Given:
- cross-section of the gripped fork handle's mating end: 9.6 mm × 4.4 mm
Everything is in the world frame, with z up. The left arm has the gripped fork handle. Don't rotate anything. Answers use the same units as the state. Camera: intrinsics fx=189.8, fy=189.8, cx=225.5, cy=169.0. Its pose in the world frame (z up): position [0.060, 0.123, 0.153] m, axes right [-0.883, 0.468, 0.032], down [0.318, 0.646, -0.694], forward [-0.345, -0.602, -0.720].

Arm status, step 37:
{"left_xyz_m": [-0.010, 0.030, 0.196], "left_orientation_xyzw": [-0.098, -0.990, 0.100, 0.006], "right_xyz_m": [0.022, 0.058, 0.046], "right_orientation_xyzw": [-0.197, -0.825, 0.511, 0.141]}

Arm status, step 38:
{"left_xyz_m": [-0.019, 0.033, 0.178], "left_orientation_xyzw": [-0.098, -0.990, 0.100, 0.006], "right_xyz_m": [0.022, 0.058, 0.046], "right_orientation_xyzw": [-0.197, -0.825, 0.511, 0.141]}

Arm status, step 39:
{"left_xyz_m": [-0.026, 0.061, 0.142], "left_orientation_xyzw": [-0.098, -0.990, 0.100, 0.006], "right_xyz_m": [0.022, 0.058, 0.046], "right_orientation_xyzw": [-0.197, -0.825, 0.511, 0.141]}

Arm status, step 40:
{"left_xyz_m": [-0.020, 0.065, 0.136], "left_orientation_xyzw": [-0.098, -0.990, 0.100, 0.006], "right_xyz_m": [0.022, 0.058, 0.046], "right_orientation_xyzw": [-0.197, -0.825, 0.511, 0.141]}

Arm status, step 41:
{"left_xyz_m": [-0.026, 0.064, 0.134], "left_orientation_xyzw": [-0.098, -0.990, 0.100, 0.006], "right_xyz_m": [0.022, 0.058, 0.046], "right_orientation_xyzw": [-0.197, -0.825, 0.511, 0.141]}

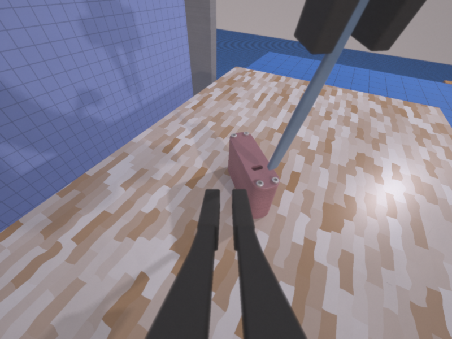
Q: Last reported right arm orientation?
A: [-0.197, -0.825, 0.511, 0.141]
